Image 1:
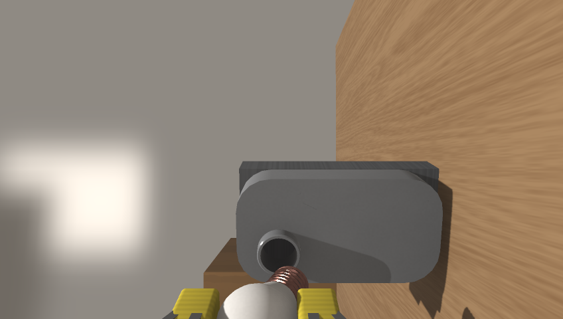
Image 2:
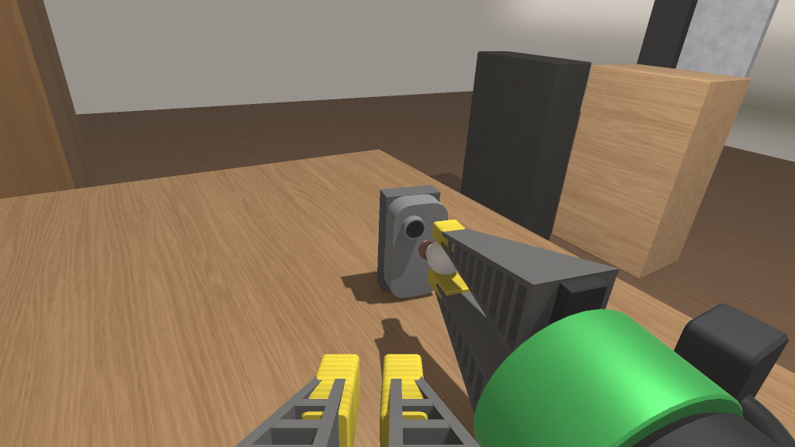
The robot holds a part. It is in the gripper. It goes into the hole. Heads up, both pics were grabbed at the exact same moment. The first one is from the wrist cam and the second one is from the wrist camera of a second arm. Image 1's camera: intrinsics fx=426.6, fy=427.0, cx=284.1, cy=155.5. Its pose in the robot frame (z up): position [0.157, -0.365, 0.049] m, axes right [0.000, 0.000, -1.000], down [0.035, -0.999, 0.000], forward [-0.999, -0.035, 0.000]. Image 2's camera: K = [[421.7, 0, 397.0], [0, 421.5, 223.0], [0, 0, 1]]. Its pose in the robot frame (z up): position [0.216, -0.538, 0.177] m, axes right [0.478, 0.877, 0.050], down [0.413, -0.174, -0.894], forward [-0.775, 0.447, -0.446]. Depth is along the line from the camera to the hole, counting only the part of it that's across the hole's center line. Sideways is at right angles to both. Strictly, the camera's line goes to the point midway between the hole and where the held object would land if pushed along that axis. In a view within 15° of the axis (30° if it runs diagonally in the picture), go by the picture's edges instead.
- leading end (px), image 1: (291, 283)
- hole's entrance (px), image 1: (278, 255)
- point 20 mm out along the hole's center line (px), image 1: (277, 283)
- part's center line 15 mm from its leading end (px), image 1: (272, 307)
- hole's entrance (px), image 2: (415, 229)
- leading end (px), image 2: (426, 249)
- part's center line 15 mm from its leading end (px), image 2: (437, 253)
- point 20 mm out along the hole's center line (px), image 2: (427, 244)
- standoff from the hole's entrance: 20.0 mm
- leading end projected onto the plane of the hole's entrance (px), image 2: (414, 235)
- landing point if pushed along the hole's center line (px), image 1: (290, 256)

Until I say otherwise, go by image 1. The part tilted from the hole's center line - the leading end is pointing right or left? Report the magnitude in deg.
20.5 degrees right

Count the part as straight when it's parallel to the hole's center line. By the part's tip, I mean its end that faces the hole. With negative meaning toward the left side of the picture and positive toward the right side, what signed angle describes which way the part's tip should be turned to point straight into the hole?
-20.5°

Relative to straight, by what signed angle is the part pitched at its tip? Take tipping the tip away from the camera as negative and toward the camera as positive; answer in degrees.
-1.6°

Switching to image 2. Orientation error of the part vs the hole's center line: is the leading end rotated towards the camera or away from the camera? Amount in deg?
15.6 degrees away

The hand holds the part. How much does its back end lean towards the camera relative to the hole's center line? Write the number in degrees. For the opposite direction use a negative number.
15.6
